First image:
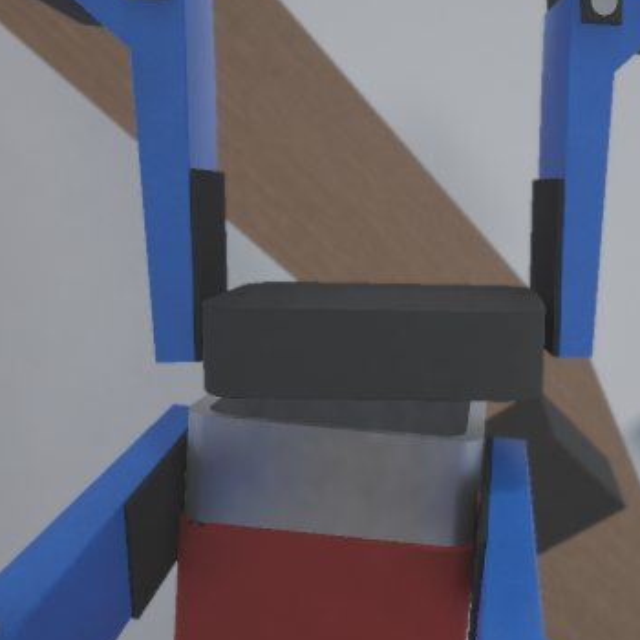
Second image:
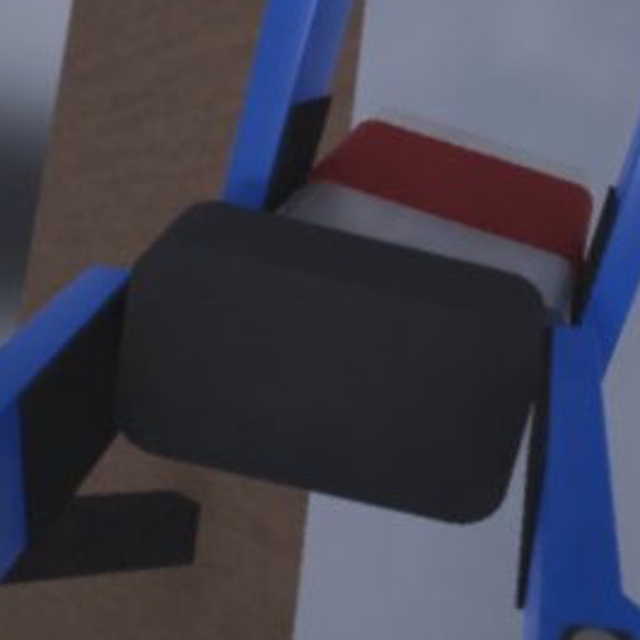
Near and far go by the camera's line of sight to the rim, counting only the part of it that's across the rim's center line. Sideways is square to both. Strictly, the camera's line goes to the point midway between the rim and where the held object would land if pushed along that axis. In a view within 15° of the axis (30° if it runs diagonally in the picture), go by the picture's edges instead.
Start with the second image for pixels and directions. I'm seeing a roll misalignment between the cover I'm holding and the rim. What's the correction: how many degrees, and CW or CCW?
2° CW
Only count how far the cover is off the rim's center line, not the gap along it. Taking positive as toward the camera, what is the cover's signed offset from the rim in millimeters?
+1.9 mm
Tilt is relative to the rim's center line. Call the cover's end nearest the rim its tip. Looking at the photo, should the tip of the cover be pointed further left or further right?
It should be pointed further right.
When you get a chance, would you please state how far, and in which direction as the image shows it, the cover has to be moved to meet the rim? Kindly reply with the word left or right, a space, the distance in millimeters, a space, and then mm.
right 7.2 mm
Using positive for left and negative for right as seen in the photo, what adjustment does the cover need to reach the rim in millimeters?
-7.2 mm
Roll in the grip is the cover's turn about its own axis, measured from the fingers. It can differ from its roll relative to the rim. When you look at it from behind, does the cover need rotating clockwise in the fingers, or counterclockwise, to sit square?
counterclockwise
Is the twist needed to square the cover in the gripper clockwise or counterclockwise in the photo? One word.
counterclockwise
